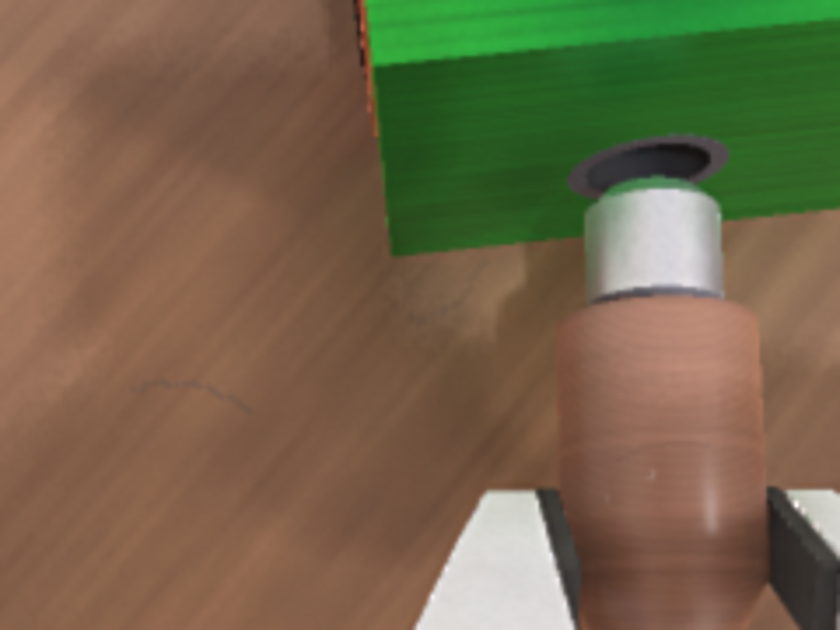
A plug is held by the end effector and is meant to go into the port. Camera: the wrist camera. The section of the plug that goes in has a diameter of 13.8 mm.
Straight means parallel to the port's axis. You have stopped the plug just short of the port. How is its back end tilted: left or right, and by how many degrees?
Left, 6°

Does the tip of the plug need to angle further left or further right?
Further left

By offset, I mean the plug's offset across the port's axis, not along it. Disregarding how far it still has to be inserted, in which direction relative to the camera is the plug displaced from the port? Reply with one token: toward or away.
toward

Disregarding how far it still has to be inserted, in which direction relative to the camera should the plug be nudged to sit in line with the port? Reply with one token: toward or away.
away
